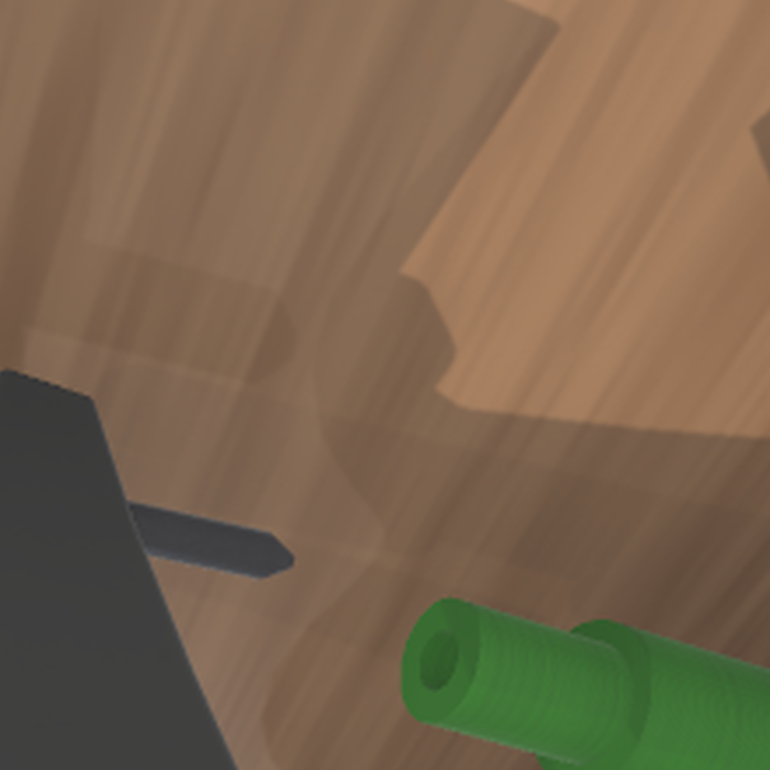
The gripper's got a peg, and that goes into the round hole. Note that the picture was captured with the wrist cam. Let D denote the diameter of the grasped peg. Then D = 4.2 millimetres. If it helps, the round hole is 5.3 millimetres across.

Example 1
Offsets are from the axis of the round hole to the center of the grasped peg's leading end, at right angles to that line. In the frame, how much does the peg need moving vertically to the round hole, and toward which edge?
4.5 mm, toward the bottom edge
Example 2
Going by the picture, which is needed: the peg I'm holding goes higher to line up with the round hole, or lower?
lower
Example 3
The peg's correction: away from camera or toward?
Toward the camera.
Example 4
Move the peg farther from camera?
No
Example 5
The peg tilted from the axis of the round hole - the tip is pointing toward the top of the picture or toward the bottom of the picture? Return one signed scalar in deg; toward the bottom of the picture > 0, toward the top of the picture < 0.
-4
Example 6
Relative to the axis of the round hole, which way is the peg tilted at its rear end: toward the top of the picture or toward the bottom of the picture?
down
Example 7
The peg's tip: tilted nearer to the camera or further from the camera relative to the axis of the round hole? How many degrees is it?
3° nearer
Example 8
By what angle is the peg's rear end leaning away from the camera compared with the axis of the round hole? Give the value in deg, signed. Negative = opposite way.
3
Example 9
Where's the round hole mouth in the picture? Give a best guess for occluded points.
(438,660)
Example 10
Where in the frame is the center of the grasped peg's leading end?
(291,561)
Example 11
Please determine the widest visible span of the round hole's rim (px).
63
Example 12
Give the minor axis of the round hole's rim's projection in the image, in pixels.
37
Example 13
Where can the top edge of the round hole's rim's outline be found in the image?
(447,629)
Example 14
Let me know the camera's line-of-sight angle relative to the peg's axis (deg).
66
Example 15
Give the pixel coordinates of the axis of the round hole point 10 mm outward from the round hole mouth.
(335,630)
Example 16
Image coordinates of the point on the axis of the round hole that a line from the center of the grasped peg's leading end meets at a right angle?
(311,623)
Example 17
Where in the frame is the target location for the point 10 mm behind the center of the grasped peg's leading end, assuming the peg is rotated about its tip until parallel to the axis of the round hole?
(187,530)
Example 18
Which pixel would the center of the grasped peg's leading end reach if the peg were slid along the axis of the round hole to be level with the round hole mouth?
(411,597)
